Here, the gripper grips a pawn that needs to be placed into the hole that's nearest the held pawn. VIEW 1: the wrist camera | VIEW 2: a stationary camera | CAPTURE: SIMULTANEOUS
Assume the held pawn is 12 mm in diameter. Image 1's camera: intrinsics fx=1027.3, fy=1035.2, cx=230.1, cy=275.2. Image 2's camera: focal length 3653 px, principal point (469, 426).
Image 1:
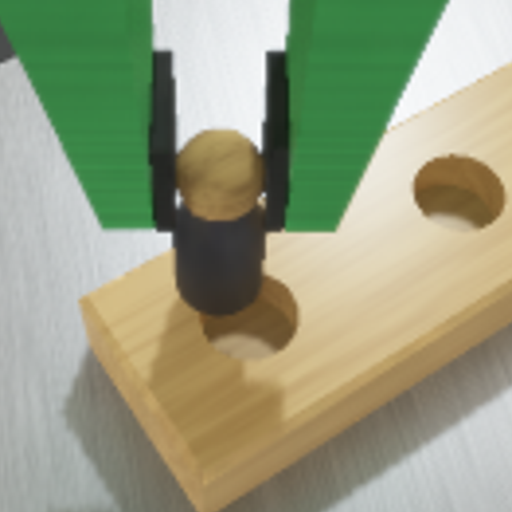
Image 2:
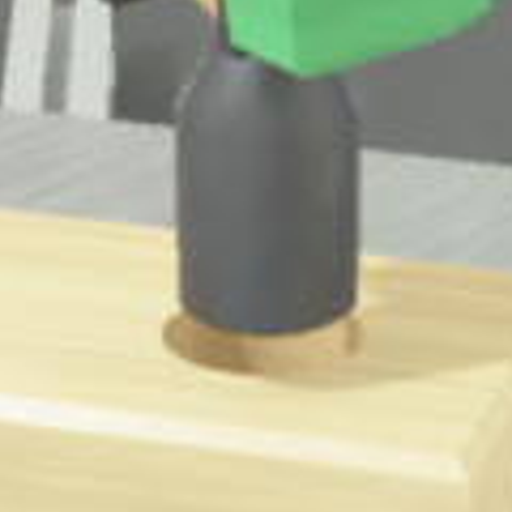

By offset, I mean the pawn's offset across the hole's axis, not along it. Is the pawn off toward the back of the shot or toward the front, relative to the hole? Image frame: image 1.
Toward the back
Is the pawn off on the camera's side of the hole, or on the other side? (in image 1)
the other side
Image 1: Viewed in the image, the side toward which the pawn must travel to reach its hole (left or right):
Right
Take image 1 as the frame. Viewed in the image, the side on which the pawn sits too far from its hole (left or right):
Left
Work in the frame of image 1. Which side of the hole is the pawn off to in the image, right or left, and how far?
Left, 4.3 mm
